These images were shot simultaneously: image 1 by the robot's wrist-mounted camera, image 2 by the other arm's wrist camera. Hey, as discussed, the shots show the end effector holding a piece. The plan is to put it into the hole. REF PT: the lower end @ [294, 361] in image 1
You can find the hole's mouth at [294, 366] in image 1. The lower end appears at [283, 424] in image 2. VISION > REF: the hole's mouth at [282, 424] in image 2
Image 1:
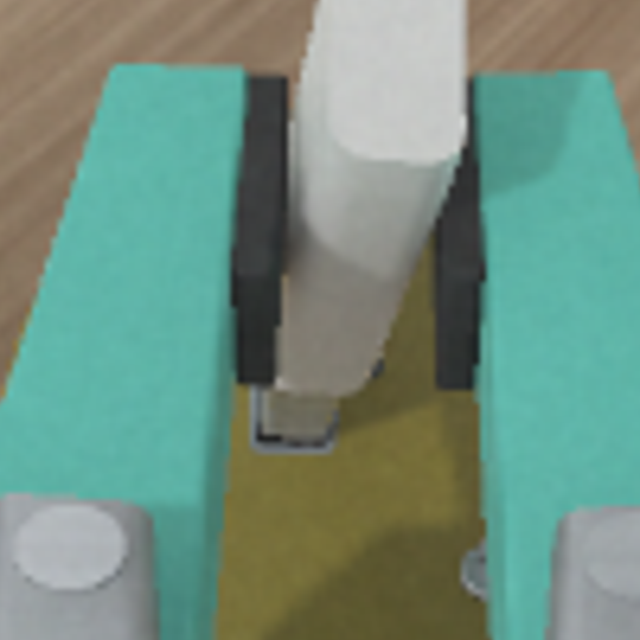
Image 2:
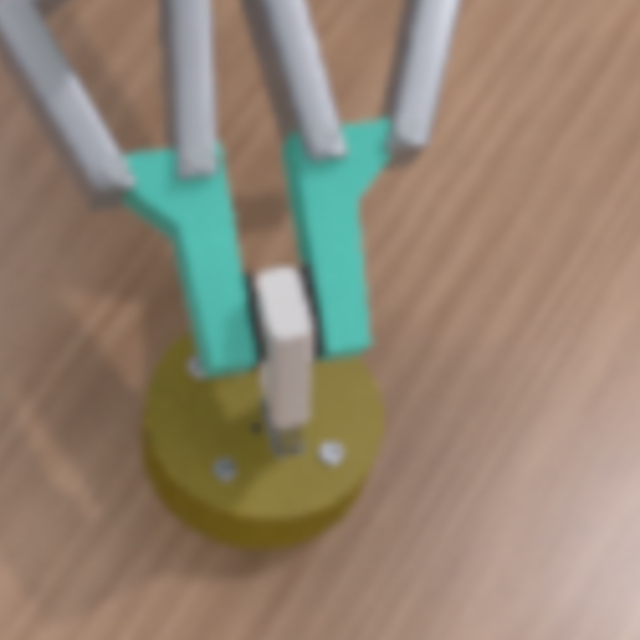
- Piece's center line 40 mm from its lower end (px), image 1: [383, 86]
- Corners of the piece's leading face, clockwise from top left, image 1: [266, 284], [328, 289], [324, 440], [260, 436]
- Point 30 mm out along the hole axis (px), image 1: [282, 180]
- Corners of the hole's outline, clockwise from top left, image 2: [263, 399], [287, 395], [302, 450], [277, 453]
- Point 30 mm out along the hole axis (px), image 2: [306, 341]
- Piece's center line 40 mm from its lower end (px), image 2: [284, 316]
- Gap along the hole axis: 0 mm
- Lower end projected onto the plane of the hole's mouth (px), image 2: [283, 425]
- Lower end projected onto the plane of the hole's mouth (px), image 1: [295, 364]

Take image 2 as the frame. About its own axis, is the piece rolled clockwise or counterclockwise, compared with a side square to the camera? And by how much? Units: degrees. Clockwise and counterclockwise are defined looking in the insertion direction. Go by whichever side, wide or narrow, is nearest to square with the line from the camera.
Counterclockwise, 13°

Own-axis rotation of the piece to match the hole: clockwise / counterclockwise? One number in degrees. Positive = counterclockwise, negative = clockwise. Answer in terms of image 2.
0

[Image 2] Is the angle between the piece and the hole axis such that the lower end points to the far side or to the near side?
Far side

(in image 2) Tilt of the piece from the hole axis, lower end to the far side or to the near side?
Far side
